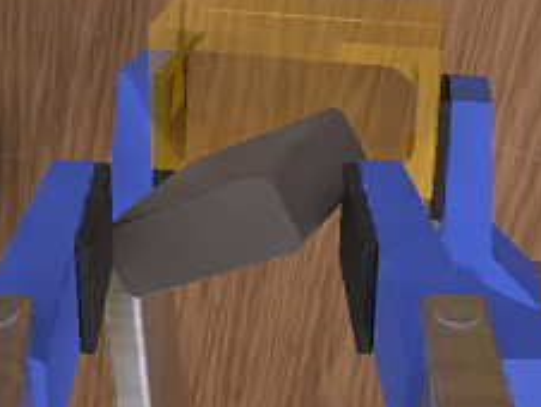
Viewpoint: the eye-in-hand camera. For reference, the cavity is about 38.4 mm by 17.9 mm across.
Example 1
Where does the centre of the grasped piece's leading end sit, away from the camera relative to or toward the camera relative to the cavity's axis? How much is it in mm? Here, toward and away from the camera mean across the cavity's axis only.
Away, 6.8 mm

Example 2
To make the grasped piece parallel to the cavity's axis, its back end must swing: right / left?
Right

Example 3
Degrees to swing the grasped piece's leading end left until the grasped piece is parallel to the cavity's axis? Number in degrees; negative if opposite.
16

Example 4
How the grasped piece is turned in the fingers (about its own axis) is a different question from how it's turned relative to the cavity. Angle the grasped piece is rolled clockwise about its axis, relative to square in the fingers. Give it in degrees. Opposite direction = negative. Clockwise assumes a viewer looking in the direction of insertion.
-32

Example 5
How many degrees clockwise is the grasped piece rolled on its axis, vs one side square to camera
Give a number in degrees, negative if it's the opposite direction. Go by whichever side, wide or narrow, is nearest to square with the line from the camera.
18

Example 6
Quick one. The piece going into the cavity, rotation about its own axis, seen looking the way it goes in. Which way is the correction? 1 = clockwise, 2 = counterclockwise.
1

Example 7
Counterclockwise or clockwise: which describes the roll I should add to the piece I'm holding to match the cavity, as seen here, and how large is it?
Clockwise, 32°.

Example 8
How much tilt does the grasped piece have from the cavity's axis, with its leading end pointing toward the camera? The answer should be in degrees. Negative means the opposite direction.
6

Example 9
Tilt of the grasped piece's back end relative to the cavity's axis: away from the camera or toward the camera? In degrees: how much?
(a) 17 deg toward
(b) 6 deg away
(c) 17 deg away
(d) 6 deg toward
b

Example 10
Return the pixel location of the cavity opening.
(289, 112)

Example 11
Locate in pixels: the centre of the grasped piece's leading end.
(272, 168)

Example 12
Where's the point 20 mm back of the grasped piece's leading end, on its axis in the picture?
(204, 230)

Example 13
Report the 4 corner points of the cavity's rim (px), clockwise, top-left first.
(168, 48), (419, 68), (412, 177), (169, 152)

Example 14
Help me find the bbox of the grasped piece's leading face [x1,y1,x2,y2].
[181, 103, 375, 225]

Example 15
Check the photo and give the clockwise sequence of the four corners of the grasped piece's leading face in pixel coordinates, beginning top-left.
(181, 164), (340, 103), (375, 171), (212, 225)

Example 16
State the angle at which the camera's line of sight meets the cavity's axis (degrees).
25 deg

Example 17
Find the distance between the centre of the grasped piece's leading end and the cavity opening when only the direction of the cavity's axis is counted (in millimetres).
6.0 mm

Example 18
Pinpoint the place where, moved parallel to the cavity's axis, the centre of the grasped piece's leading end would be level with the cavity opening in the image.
(278, 150)

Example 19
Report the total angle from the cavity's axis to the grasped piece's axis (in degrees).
17 deg
